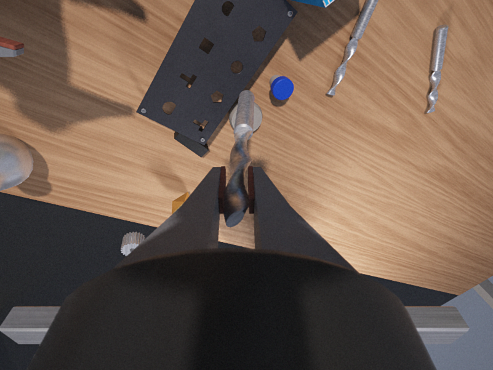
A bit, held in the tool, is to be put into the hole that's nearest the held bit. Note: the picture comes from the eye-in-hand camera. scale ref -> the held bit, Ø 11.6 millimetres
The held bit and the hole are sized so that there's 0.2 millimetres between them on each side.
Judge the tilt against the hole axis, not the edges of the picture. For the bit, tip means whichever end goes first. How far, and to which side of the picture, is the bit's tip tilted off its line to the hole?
15° to the right

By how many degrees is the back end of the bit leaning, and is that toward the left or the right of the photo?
15°, toward the left.

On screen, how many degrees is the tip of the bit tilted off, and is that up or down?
2°, up

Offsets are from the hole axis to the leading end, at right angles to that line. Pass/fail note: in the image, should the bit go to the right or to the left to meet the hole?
To the right
